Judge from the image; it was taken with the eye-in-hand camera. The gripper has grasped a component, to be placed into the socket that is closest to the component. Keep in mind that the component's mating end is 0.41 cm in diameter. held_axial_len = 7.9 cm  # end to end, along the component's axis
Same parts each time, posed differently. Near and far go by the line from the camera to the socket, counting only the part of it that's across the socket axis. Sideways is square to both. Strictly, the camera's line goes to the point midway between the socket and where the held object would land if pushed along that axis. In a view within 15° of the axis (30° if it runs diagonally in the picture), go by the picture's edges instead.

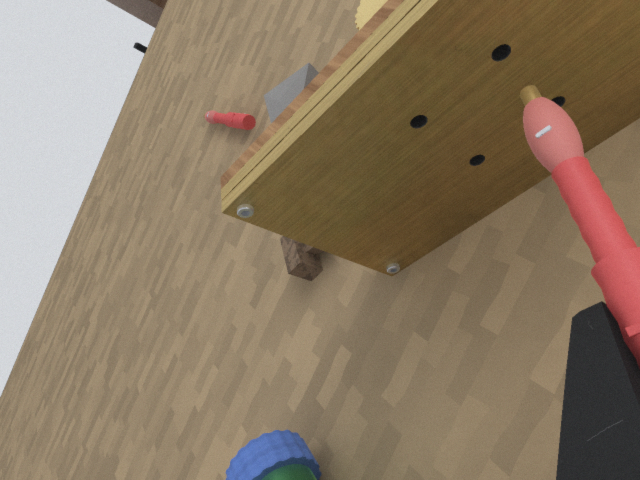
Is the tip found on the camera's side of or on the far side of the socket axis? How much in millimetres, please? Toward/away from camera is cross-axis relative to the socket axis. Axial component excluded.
0 mm
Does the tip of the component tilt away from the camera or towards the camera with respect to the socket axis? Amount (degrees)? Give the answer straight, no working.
0.0 degrees
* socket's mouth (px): [501, 52]
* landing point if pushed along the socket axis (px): [505, 49]

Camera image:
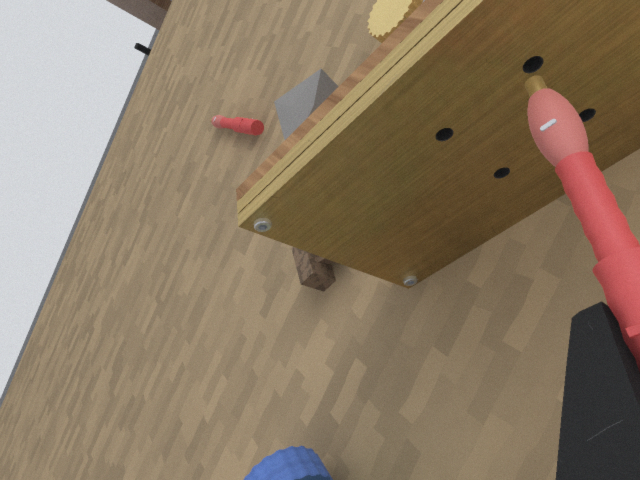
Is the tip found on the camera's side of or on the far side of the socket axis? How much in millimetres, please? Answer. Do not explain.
camera's side, 5 mm
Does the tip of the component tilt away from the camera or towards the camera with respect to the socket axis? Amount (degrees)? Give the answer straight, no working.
towards, 2.2 degrees
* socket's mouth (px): [532, 64]
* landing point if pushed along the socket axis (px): [519, 57]

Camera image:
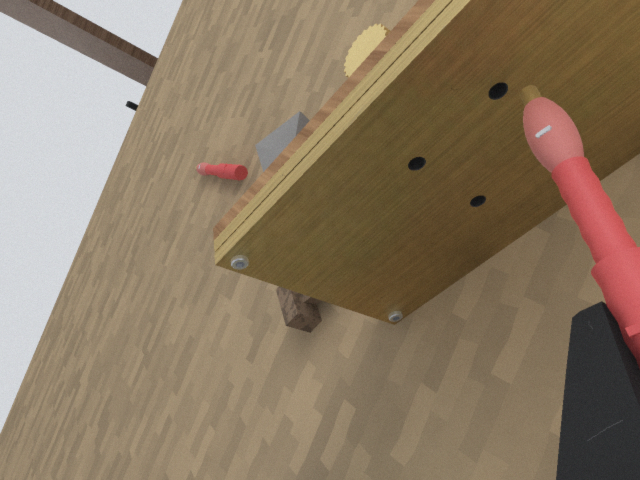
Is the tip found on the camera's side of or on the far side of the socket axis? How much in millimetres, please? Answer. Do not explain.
camera's side, 1 mm
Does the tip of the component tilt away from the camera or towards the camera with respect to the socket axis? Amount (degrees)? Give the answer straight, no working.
towards, 2.7 degrees
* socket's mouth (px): [498, 91]
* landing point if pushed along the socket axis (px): [516, 75]

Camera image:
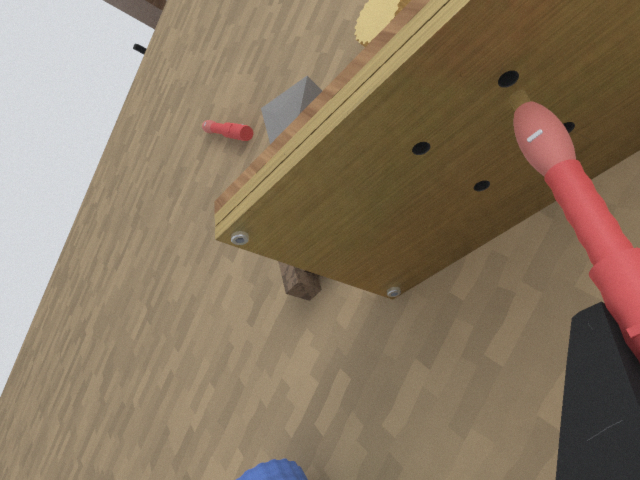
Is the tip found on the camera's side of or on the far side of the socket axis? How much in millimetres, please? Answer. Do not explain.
far side, 1 mm
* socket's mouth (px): [508, 79]
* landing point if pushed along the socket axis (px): [509, 82]

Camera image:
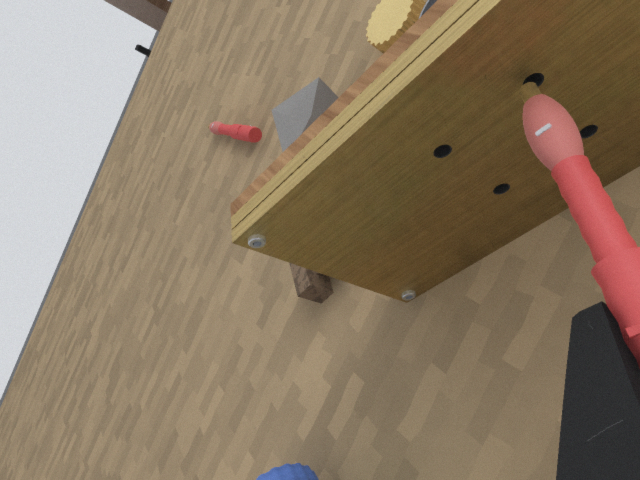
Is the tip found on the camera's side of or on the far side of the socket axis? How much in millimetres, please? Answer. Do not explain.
camera's side, 2 mm
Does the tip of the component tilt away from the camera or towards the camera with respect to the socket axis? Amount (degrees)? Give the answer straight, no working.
towards, 1.3 degrees
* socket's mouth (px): [533, 81]
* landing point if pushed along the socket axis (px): [523, 80]

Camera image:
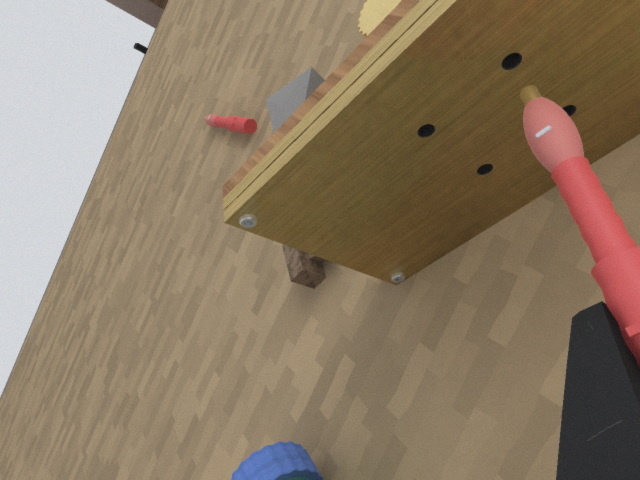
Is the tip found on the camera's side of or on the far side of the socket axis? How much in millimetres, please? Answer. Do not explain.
0 mm
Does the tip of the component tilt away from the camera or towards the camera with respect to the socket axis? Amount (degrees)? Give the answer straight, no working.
0.0 degrees
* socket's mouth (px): [511, 61]
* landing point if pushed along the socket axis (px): [511, 61]

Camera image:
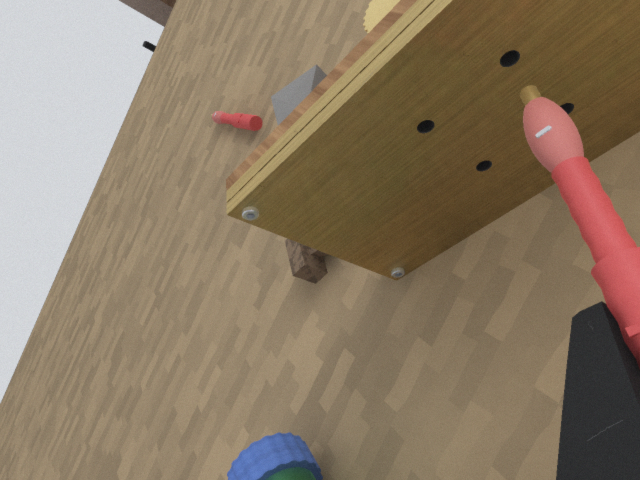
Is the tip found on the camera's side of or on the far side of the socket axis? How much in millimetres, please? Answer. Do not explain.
camera's side, 1 mm
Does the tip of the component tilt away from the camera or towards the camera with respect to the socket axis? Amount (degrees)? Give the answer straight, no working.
towards, 0.6 degrees
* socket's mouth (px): [509, 58]
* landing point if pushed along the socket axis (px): [509, 54]

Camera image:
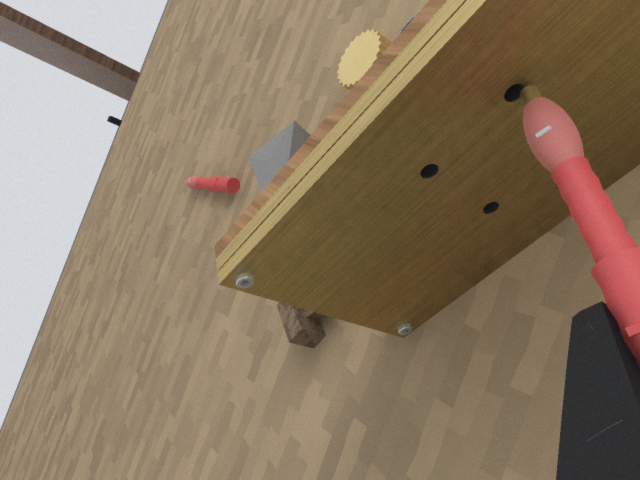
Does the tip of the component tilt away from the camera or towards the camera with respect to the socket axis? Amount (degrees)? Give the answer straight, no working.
towards, 1.3 degrees
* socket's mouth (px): [514, 93]
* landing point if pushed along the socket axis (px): [525, 88]
